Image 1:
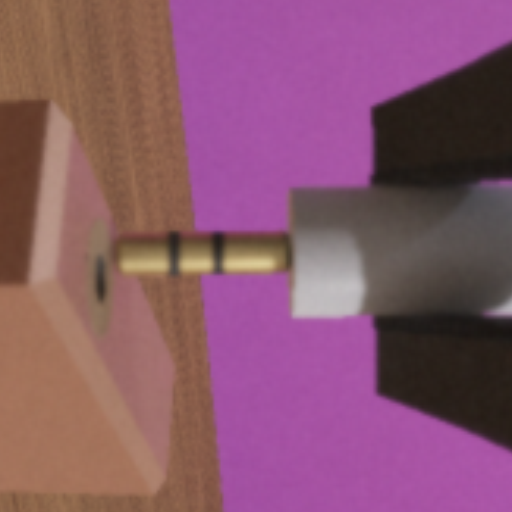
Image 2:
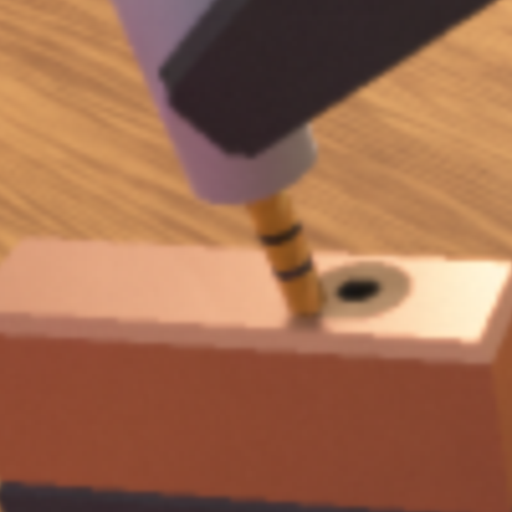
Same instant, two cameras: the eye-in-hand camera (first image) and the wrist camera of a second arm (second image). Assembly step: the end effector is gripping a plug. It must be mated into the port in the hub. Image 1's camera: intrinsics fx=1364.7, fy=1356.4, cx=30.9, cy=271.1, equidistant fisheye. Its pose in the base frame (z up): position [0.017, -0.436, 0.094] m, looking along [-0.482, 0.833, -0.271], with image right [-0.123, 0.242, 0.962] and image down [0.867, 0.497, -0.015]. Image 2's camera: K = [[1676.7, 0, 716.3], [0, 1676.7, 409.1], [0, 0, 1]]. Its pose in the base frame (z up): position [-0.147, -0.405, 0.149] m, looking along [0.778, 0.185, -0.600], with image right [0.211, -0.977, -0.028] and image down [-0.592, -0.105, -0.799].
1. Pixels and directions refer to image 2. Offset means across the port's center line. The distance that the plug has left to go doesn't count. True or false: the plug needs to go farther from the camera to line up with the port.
True
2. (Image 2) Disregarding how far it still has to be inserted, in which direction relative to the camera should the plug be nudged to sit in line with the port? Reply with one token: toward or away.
away
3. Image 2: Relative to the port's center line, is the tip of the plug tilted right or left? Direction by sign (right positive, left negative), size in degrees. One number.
8.2
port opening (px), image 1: (100, 278)
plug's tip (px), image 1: (116, 254)
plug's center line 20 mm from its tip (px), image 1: (365, 250)
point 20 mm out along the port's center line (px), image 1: (360, 274)
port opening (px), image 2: (358, 290)
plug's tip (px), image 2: (309, 308)
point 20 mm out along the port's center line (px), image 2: (319, 79)
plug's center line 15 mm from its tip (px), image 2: (250, 158)
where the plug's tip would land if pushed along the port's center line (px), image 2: (310, 311)
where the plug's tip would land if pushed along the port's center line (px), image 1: (112, 254)
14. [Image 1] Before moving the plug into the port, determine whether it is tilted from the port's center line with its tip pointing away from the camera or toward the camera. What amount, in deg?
8.2 deg toward
